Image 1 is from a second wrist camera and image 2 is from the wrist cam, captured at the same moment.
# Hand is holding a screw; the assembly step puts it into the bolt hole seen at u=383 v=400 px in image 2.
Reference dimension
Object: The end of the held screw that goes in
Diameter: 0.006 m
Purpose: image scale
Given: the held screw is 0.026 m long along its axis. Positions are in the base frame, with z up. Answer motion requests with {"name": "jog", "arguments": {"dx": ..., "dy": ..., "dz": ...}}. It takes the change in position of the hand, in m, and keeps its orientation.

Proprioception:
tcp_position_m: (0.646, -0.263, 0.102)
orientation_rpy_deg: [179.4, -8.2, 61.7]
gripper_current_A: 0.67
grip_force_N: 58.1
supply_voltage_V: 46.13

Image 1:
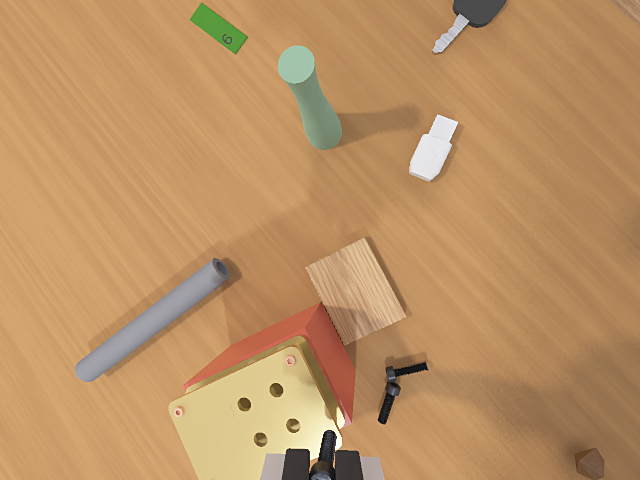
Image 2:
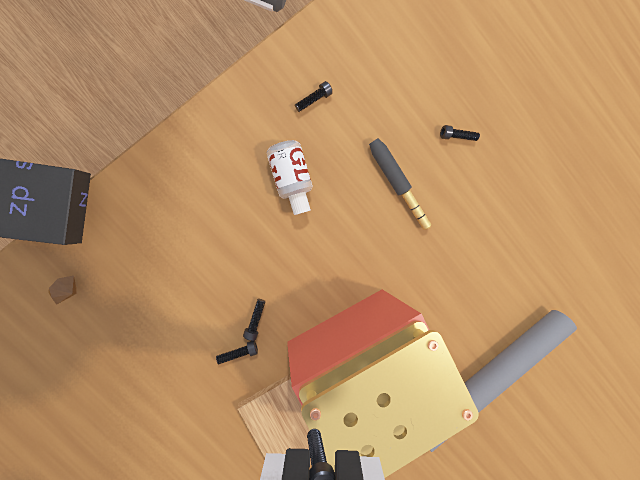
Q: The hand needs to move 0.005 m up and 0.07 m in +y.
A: {"name": "jog", "arguments": {"dx": 0.000, "dy": 0.070, "dz": 0.005}}

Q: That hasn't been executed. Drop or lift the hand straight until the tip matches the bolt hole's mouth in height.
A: {"name": "jog", "arguments": {"dx": 0.000, "dy": 0.000, "dz": -0.006}}
